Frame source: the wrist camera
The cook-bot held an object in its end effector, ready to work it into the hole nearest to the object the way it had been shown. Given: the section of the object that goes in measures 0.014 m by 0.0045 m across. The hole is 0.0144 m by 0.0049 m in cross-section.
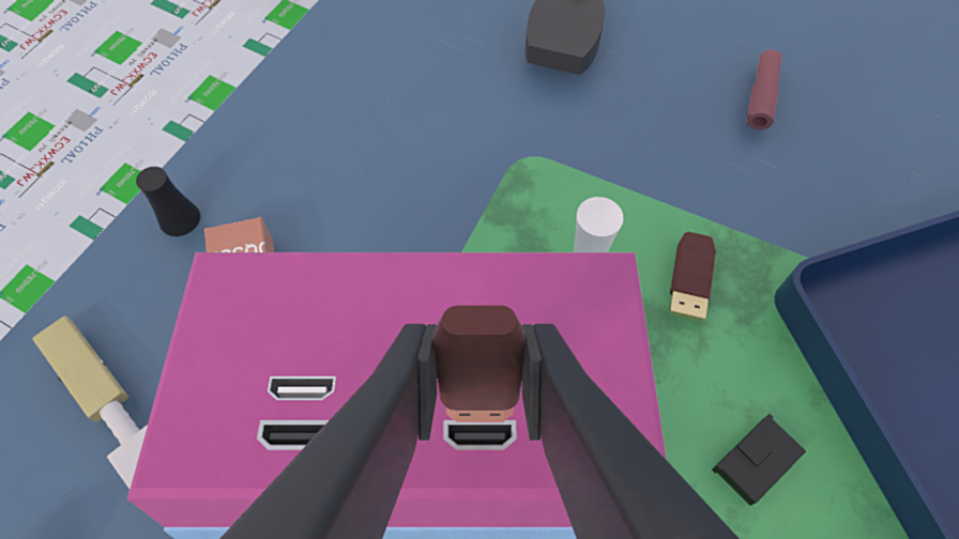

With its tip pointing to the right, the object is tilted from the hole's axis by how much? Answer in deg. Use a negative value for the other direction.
0
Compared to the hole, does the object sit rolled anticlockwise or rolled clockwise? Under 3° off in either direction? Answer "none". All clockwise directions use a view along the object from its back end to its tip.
none
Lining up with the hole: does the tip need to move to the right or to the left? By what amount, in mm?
0.0 mm
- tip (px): (479, 412)
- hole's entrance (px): (479, 434)
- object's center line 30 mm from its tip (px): (479, 343)
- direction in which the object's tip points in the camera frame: [0.00, 0.57, 0.82]
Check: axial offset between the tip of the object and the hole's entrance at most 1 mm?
no
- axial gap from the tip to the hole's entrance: 12.4 mm
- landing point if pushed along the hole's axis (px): (479, 434)
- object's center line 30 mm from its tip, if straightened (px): (480, 344)
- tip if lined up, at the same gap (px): (479, 412)
